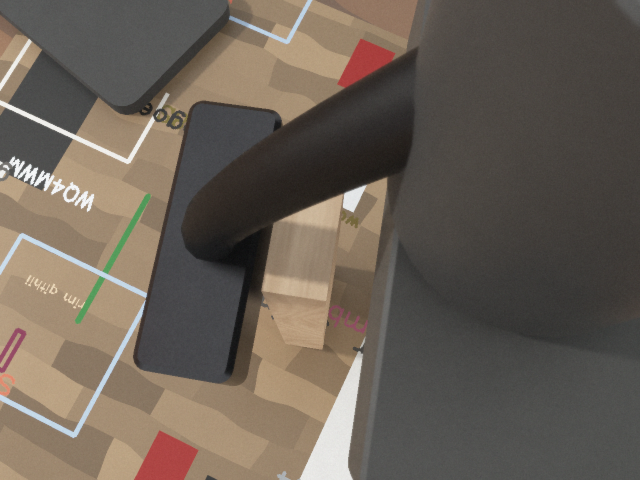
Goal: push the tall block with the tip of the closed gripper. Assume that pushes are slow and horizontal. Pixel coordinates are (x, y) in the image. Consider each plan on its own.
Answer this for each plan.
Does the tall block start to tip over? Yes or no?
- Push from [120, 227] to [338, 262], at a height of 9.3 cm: Yes
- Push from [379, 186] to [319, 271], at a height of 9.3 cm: Yes
